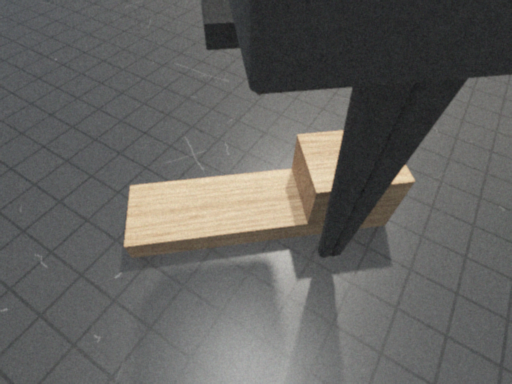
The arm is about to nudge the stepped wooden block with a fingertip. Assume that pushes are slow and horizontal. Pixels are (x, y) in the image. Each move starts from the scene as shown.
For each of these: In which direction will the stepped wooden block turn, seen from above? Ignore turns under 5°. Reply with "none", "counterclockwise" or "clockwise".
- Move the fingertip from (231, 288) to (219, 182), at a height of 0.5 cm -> clockwise
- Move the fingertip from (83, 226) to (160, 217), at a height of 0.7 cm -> none
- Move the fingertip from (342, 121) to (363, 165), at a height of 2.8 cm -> clockwise
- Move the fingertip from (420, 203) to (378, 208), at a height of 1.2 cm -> none
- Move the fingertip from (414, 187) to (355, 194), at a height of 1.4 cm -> none
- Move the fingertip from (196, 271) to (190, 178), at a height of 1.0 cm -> clockwise
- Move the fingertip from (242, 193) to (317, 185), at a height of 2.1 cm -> none
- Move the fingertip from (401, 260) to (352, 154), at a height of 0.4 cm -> counterclockwise
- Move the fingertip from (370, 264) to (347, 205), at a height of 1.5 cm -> counterclockwise
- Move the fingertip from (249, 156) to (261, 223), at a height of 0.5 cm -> counterclockwise
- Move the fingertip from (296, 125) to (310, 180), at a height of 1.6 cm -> clockwise
